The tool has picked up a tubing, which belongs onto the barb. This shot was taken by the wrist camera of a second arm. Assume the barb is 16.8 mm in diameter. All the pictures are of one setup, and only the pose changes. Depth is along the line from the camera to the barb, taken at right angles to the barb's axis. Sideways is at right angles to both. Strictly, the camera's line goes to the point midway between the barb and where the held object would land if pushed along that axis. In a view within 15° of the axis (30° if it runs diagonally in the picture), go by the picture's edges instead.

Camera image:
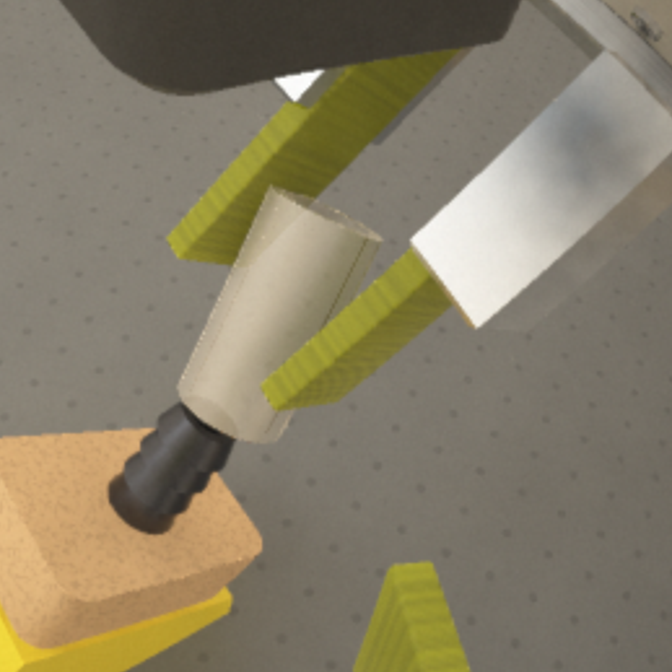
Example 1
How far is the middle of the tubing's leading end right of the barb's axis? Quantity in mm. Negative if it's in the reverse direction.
1.8
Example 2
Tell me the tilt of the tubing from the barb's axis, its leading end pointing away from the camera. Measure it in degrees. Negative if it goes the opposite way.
-4
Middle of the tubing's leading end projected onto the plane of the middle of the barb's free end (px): (216, 425)

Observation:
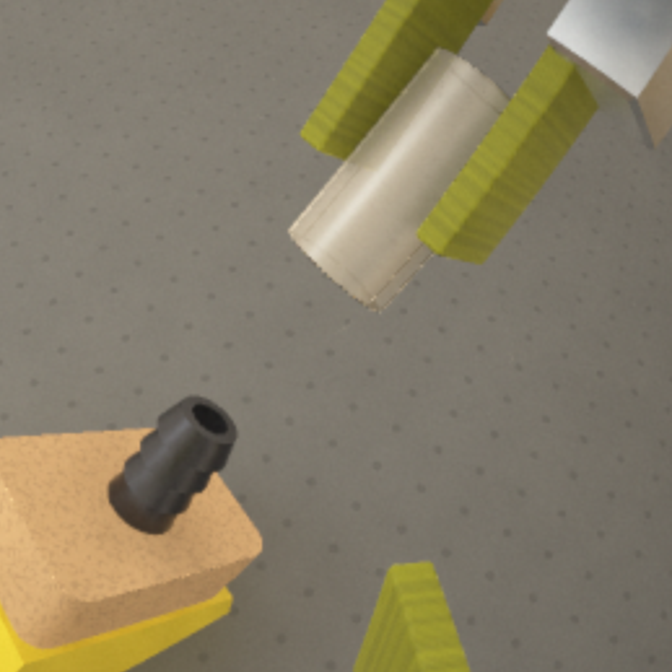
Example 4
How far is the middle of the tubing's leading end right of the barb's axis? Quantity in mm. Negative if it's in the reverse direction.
1.3
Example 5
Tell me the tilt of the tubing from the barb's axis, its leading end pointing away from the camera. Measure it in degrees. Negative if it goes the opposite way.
-6
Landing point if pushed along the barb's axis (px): (219, 418)

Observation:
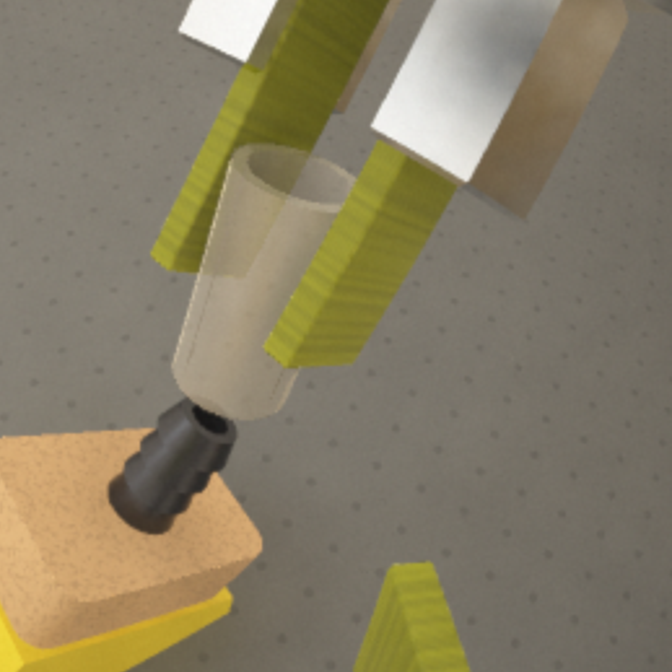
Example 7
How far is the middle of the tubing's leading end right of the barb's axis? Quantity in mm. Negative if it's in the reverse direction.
-1.8
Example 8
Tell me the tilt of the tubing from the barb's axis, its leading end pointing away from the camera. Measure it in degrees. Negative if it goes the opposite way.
14
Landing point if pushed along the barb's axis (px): (197, 420)

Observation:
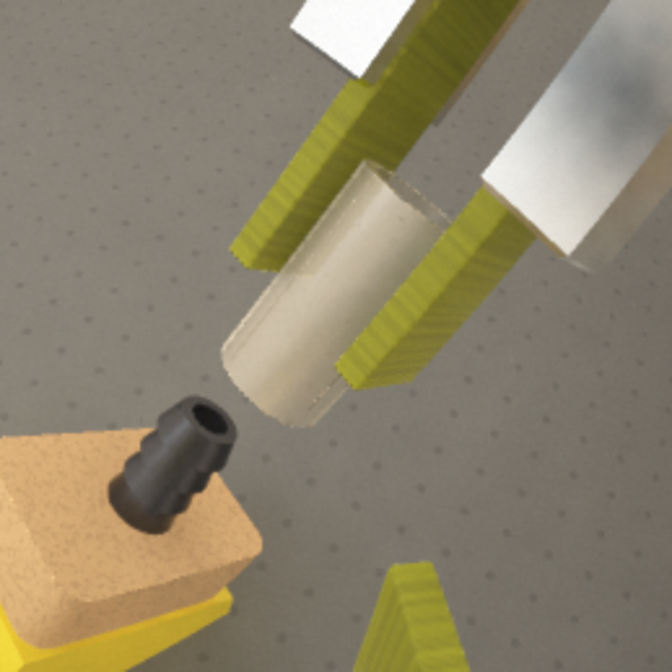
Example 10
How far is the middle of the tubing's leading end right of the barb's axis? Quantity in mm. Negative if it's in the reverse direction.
4.6
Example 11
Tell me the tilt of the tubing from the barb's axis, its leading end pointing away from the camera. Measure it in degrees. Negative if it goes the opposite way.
1
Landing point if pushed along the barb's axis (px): (222, 441)

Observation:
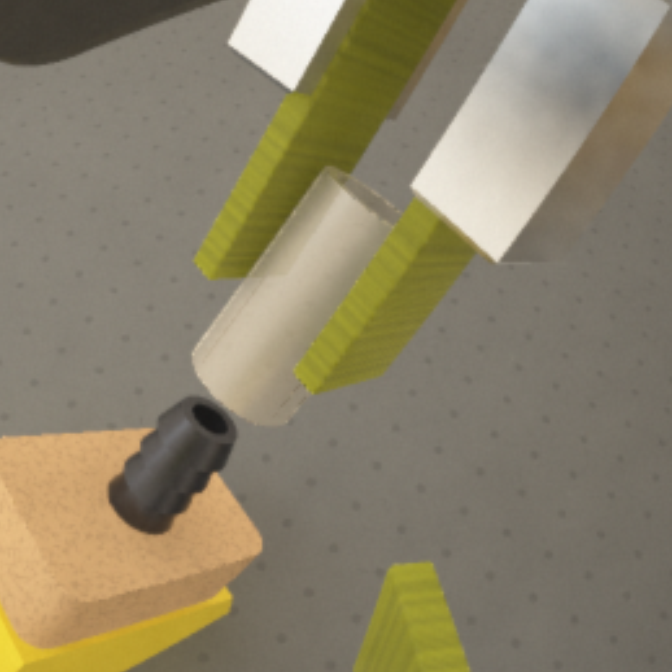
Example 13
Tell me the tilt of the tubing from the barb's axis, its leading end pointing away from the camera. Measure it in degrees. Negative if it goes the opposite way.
0
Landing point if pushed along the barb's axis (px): (209, 424)

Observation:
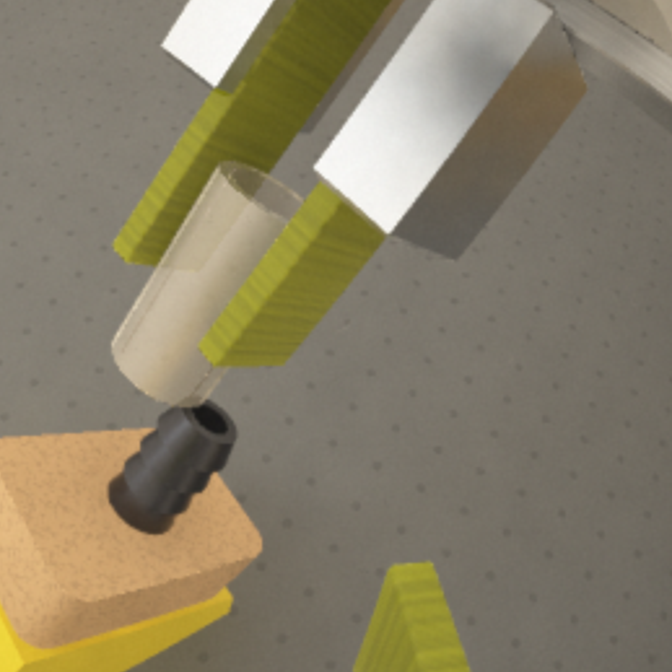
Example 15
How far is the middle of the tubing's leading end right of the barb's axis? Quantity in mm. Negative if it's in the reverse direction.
-14.0
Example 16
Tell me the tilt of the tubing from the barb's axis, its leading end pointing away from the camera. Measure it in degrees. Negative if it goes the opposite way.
3
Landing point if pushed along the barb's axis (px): (158, 370)

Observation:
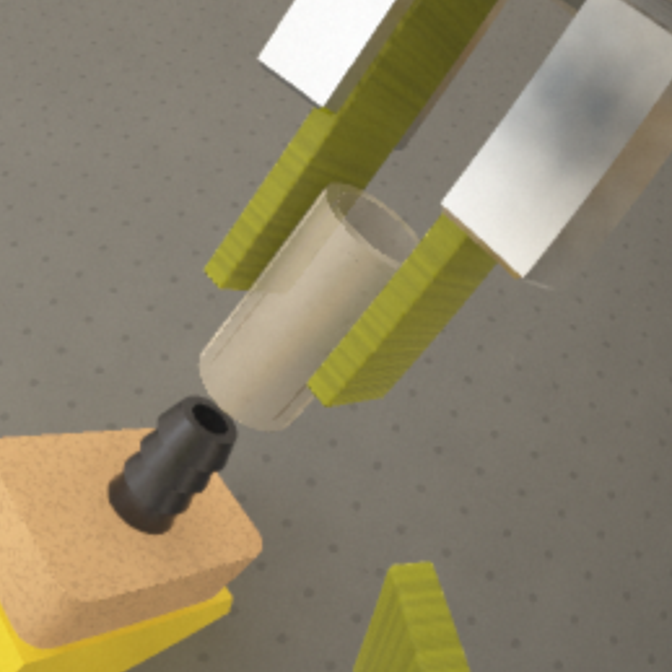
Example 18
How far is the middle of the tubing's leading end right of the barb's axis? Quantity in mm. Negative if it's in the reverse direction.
1.7
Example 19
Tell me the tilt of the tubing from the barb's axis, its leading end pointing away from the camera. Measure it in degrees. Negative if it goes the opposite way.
11
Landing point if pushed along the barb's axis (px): (221, 418)

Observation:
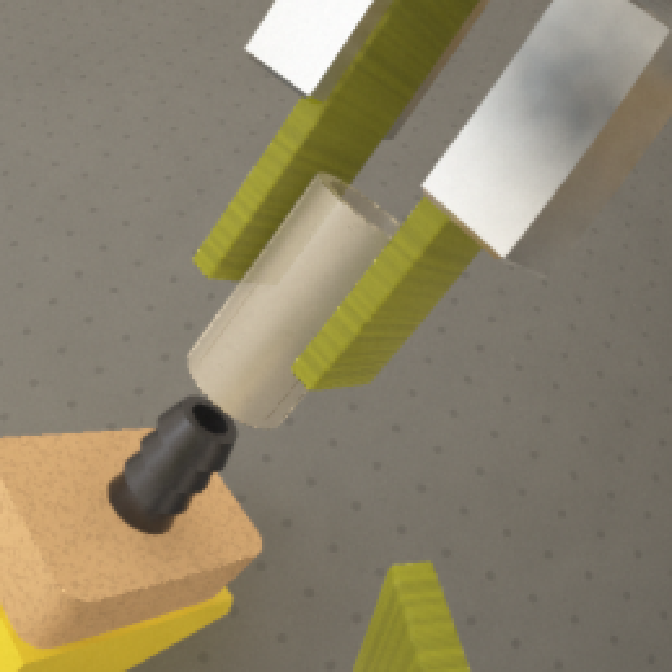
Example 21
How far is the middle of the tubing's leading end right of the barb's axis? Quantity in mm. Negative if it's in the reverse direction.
0.0
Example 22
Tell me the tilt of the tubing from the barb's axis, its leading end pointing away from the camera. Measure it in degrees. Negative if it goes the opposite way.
0
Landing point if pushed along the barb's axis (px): (210, 419)
